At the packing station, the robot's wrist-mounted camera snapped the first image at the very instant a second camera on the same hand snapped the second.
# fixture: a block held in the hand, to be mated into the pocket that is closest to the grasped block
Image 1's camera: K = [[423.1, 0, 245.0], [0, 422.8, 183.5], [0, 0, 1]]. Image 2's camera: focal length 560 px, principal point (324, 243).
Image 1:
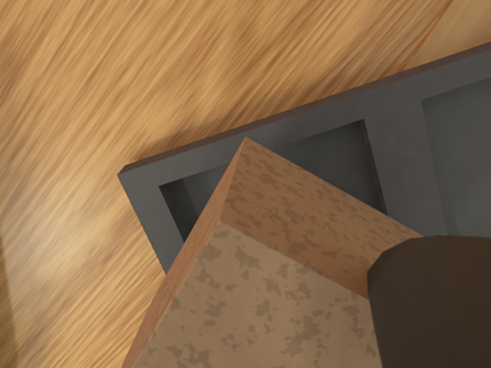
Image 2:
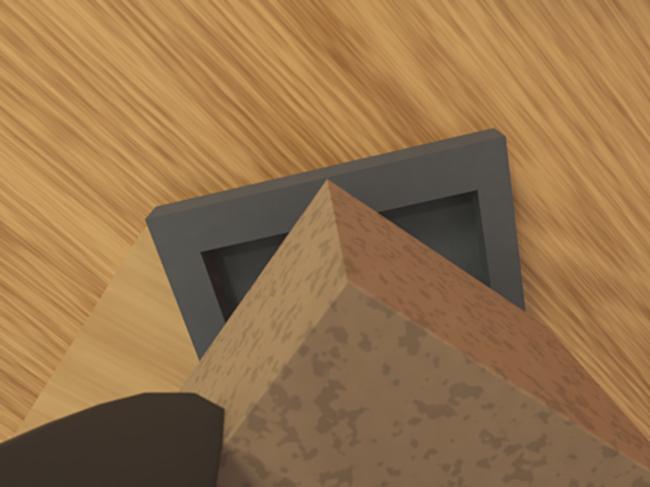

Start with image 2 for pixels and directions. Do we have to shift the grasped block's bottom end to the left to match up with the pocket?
No

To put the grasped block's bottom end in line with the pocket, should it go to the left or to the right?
Right

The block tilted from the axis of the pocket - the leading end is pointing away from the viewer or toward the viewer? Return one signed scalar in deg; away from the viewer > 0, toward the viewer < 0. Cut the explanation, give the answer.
3

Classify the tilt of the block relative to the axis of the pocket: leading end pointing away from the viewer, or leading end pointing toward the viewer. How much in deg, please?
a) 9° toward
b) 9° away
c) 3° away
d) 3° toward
c

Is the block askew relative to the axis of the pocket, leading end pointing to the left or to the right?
Left

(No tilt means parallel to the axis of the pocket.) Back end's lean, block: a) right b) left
a

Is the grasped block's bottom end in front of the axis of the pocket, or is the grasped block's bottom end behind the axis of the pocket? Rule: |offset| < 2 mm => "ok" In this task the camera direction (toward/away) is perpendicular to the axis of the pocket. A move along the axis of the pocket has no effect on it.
In front

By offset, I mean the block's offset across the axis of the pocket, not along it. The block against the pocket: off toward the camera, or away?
toward the camera

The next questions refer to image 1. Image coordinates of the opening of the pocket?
(289, 243)

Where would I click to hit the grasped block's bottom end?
(284, 270)

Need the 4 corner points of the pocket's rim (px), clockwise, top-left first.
(158, 185), (364, 118), (407, 295), (229, 342)

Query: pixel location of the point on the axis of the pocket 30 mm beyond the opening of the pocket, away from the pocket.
(299, 303)

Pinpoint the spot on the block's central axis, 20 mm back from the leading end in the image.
(285, 314)

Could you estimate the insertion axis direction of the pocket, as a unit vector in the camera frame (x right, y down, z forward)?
[0.01, -0.37, 0.93]

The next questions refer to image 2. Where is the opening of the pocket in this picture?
(364, 339)

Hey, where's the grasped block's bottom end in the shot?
(360, 360)

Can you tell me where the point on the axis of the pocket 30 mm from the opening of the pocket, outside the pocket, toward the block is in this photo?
(376, 423)

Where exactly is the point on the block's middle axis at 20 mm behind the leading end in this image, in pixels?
(371, 416)

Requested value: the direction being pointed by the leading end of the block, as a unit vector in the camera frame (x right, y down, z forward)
[-0.04, -0.33, 0.94]

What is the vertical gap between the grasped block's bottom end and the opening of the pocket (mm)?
12.3 mm

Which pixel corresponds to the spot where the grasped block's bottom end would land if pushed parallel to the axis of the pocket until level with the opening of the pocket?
(357, 331)

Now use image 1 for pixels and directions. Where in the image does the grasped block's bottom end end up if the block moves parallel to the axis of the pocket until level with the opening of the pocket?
(282, 249)

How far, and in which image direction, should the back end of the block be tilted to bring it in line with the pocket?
3° to the right

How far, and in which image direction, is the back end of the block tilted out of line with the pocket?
3° to the left
